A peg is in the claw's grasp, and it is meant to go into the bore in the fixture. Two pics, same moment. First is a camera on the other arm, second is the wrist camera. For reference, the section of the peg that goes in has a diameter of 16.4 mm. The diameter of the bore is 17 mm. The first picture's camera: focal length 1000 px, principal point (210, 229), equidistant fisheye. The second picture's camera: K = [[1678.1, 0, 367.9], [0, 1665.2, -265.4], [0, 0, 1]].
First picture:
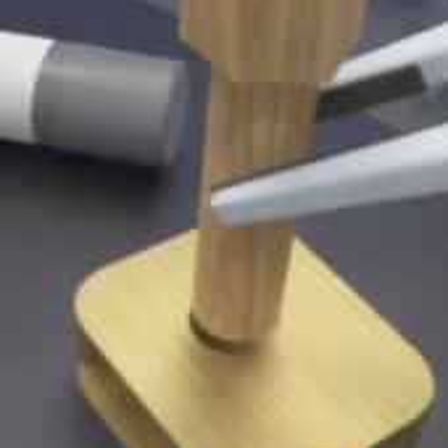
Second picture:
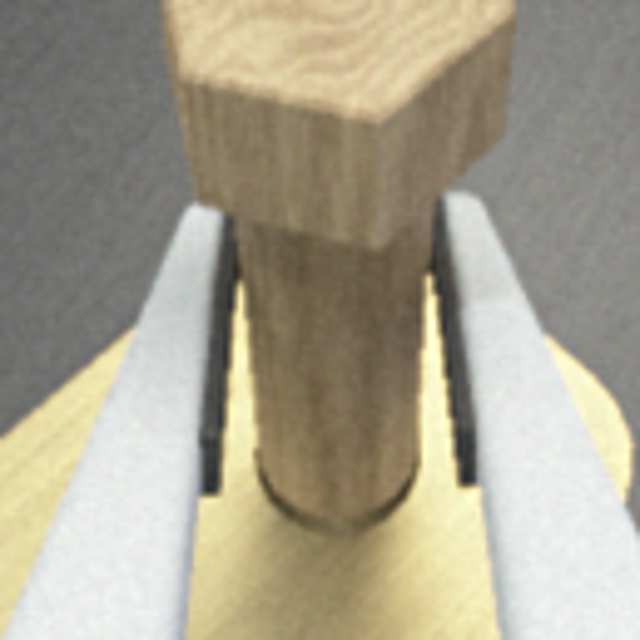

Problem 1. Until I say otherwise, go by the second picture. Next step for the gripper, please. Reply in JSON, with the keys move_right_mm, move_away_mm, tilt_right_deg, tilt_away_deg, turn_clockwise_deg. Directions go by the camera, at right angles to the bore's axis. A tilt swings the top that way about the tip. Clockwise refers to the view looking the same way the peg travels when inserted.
{"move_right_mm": 0.0, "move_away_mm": 0.0, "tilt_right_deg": 0, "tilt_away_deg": 0, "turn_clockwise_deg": 0}
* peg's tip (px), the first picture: (236, 307)
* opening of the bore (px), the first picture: (234, 319)
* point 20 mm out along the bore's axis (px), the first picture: (244, 240)
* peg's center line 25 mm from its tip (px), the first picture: (249, 204)
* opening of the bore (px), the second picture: (338, 449)
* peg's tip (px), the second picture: (338, 434)
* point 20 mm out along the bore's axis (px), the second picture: (336, 353)
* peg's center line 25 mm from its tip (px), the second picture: (335, 308)
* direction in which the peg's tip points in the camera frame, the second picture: [0.00, 0.74, 0.68]
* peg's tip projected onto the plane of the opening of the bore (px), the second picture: (338, 449)
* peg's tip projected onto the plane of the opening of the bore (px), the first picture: (234, 319)

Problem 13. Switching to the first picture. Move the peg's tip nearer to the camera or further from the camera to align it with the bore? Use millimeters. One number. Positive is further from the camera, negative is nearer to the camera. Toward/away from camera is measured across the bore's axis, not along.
0
